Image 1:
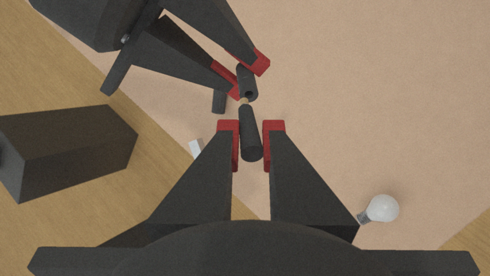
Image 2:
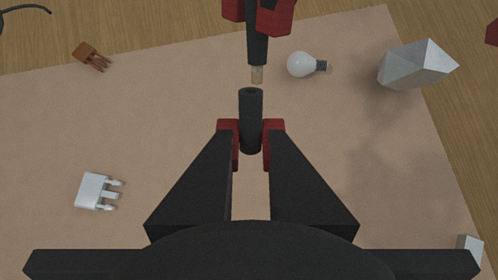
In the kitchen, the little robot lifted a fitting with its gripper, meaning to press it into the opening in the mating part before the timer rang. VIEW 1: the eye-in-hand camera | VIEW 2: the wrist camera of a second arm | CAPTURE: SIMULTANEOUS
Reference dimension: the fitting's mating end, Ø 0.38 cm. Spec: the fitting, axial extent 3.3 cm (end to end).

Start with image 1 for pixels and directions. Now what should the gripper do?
Move the fitting 3 mm right. Then guide it straight in.
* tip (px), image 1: [243, 100]
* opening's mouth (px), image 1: [248, 94]
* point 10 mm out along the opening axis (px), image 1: [251, 108]
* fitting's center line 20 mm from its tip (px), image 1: [248, 130]
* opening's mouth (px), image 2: [250, 91]
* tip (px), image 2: [256, 82]
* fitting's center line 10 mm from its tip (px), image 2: [257, 52]
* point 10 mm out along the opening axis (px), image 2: [250, 62]
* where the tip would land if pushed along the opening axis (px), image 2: [256, 92]
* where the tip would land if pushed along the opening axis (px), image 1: [243, 96]
